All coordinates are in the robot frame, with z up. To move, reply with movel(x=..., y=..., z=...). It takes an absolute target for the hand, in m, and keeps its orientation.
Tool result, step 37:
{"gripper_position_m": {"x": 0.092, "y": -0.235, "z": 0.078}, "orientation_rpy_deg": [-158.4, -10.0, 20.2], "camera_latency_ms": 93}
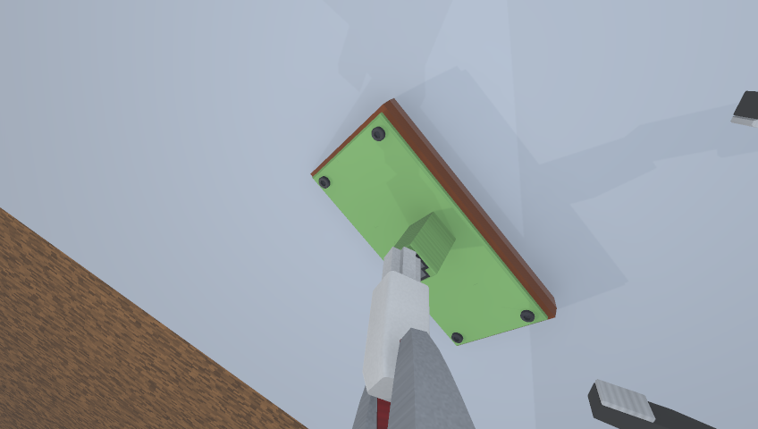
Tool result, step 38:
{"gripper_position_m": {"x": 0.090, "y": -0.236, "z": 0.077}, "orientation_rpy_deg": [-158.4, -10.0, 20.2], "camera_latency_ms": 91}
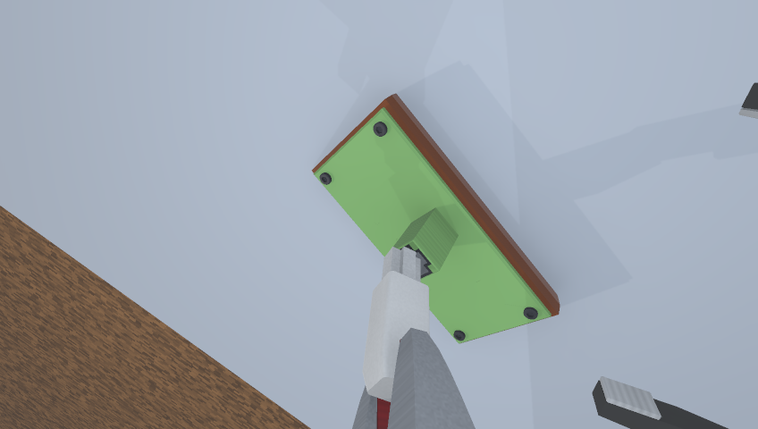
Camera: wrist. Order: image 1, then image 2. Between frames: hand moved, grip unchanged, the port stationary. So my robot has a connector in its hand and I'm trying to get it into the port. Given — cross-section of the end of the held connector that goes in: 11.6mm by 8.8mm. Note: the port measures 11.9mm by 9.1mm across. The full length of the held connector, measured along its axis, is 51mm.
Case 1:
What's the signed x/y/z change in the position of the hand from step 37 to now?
{"x": -0.002, "y": -0.001, "z": -0.001}

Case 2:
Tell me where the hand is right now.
{"x": 0.090, "y": -0.236, "z": 0.077}
